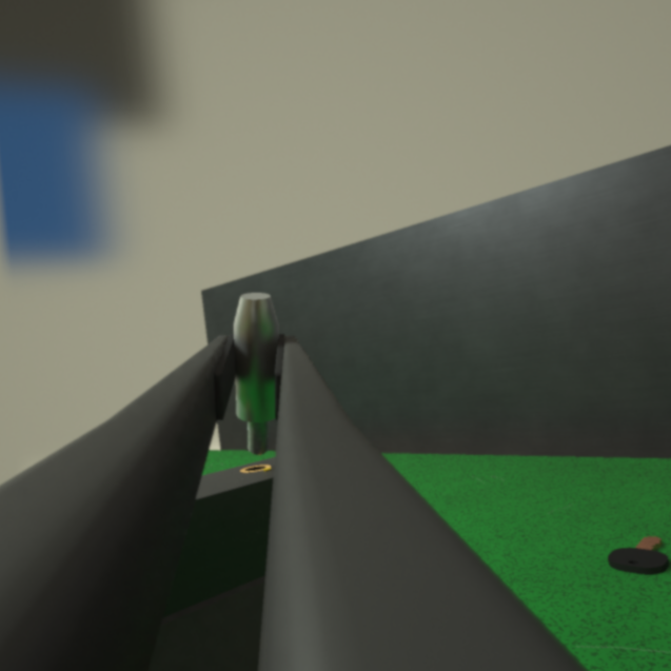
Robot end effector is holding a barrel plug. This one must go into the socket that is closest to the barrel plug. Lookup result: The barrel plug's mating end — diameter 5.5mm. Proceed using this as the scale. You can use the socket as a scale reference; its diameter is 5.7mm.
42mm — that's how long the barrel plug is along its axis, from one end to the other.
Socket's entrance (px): [255, 468]
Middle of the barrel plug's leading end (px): [258, 451]
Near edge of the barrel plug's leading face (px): [259, 455]
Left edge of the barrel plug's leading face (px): [251, 451]
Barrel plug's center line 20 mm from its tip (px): [257, 380]
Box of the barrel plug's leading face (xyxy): [251, 447, 266, 455]
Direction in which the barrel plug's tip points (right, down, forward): [0.00, 0.96, 0.29]
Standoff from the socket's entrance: 4.5 mm
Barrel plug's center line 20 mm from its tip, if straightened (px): [249, 375]
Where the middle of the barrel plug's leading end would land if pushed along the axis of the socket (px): [261, 468]
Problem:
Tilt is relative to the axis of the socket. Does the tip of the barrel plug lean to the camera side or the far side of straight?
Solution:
It leans to the far side, by 21°.
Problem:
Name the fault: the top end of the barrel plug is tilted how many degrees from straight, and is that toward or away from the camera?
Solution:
21 degrees toward the camera
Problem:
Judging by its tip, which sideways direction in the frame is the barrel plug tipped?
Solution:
Left
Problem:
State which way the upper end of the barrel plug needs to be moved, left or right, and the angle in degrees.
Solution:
Left, 5 degrees
